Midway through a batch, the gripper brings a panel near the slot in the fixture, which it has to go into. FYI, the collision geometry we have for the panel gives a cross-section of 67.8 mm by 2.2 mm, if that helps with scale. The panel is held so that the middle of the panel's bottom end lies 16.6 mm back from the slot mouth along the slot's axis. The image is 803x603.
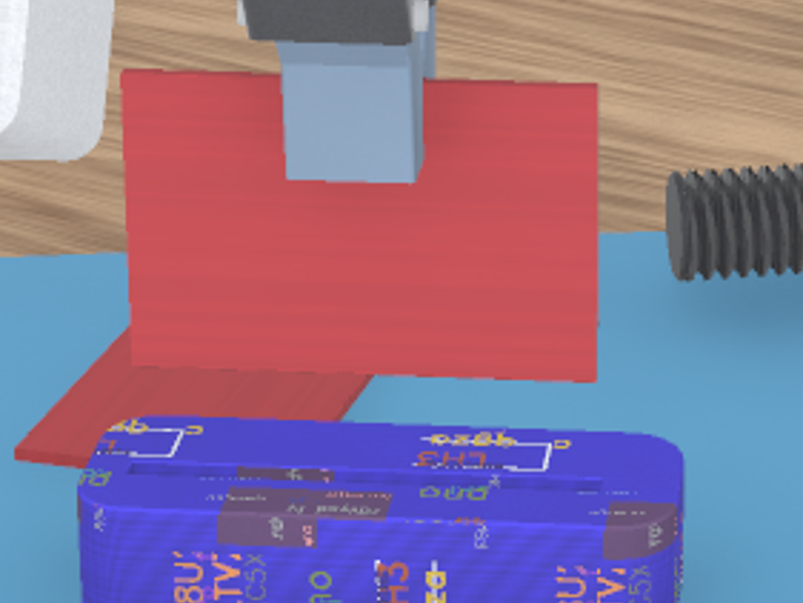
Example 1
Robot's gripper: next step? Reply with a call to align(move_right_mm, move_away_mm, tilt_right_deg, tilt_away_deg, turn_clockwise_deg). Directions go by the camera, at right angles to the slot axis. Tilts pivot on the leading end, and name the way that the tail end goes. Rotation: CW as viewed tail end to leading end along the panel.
align(-0.4, -0.1, 0, 0, 0)

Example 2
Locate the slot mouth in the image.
(364, 475)

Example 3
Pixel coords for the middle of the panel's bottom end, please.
(364, 371)

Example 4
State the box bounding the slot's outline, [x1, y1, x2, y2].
[126, 460, 601, 490]

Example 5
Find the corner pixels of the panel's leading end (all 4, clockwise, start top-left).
(140, 360), (592, 376), (591, 383), (136, 366)

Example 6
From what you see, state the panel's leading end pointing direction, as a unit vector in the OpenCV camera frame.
[-0.01, 0.96, 0.29]

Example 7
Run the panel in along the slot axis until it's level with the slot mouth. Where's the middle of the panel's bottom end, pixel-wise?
(366, 475)

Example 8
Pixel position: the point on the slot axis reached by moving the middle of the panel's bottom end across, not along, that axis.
(362, 372)
